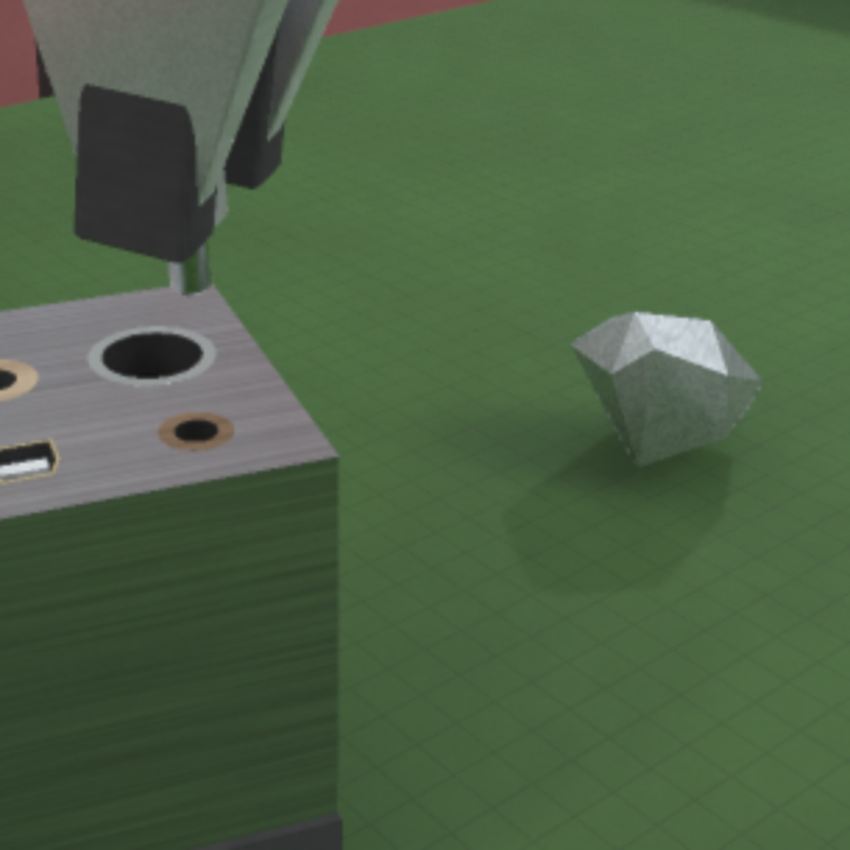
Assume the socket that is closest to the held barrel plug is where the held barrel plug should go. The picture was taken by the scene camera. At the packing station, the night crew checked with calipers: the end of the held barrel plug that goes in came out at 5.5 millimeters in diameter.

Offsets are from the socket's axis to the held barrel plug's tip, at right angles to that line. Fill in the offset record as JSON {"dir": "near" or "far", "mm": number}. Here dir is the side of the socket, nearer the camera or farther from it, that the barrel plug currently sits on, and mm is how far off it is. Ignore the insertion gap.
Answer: {"dir": "far", "mm": 3}
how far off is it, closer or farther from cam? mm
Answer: farther, 3 mm
